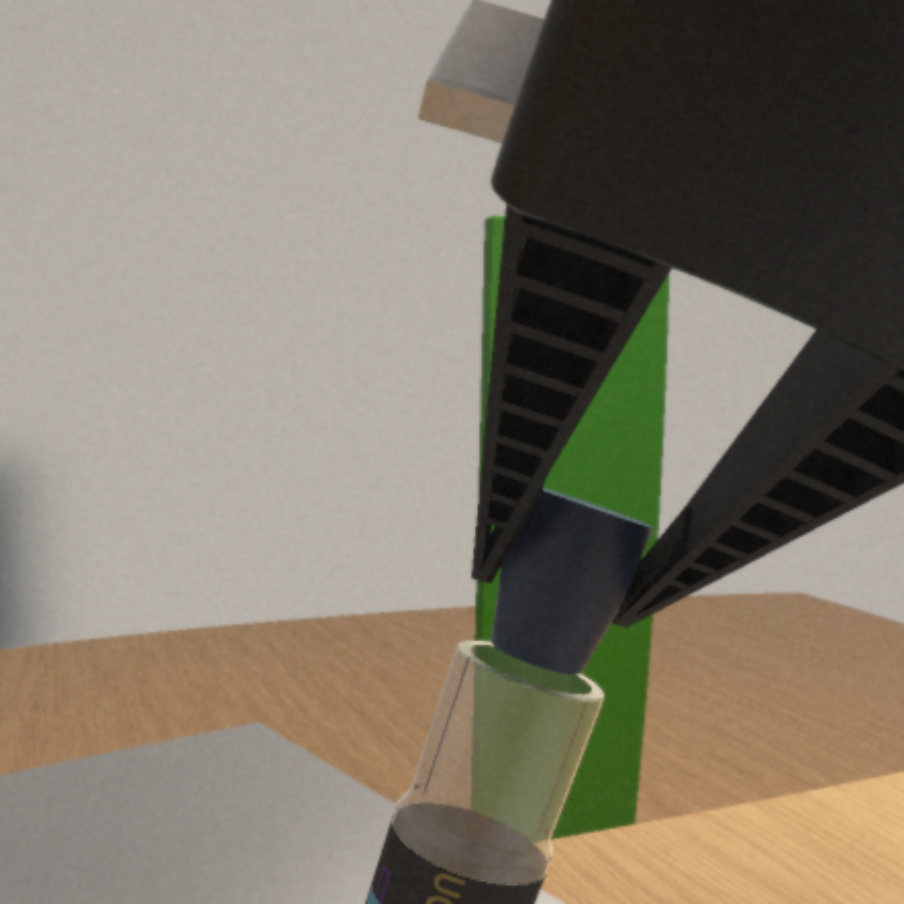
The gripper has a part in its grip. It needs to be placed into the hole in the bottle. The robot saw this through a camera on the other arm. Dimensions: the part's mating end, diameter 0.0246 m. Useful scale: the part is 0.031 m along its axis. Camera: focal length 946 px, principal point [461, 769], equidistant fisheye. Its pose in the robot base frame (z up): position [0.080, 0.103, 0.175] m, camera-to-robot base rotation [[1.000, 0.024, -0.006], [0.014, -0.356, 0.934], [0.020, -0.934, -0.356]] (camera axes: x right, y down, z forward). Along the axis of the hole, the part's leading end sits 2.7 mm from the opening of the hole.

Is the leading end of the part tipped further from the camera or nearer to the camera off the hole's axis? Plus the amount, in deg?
0.0 degrees

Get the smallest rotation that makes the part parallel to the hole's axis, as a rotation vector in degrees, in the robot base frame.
[0, 0, 0]

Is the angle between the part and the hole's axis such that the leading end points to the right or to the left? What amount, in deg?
0.0 degrees

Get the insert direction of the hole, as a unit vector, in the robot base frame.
[-0.28, -0.01, -0.96]
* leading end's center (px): [536, 655]
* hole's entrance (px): [531, 668]
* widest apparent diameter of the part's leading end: 96 px
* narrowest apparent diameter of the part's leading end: 19 px
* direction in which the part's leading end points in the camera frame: [-0.30, 0.89, 0.33]
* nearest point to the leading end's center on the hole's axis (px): [536, 655]
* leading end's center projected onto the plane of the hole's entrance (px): [532, 668]
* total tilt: 0.0 degrees
